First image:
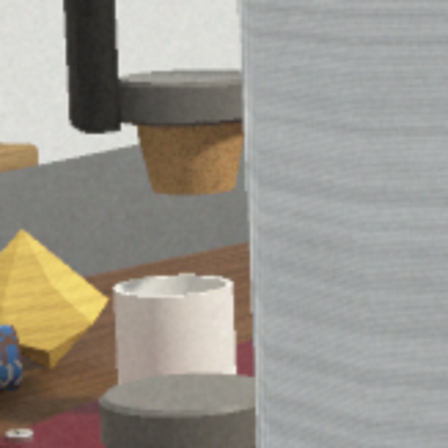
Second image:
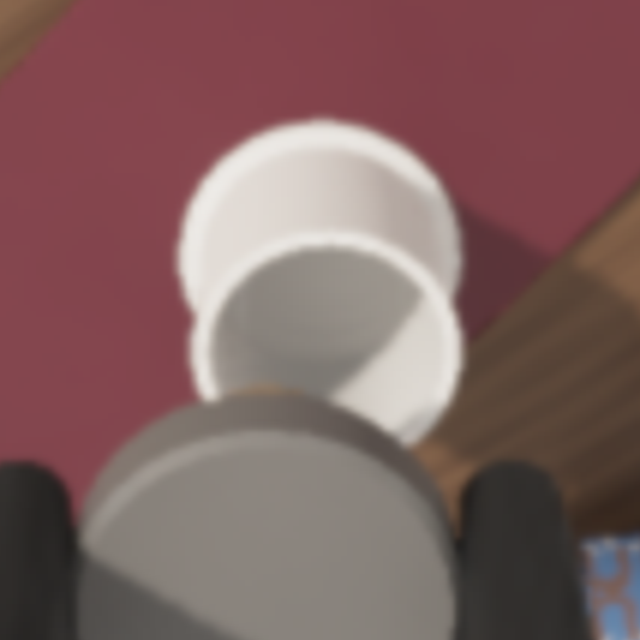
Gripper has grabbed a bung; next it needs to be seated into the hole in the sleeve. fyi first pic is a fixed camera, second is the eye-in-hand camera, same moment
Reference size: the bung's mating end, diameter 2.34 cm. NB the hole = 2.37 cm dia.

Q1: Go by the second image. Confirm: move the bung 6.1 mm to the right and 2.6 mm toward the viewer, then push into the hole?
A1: Yes. It's already straight, so go ahead.
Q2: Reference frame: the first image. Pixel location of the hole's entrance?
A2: [173, 285]
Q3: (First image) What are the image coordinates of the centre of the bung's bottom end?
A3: [193, 189]
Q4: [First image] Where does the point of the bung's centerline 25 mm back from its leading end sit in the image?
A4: [188, 77]
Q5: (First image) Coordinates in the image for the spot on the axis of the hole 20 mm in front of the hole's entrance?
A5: [169, 196]
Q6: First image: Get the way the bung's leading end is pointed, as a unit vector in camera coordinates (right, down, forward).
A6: [0.02, 0.98, 0.18]
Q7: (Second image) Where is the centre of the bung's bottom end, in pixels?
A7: [265, 476]
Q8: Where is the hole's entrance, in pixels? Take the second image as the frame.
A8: [326, 354]
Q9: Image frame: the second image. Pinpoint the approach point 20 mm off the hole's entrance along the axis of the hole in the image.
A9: [331, 444]
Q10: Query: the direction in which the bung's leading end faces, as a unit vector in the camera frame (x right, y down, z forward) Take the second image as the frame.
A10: [0.00, -0.33, 0.94]
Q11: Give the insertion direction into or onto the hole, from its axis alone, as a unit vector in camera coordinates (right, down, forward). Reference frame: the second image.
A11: [0.00, -0.33, 0.94]
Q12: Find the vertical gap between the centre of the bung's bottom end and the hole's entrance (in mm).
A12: 20.9 mm
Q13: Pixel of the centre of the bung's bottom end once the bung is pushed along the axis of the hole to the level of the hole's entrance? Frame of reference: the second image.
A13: [265, 380]
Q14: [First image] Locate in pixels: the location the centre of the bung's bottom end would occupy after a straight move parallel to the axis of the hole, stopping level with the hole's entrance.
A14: [197, 281]
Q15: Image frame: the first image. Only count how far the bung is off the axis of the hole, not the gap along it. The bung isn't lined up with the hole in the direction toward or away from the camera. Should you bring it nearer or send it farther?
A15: Nearer
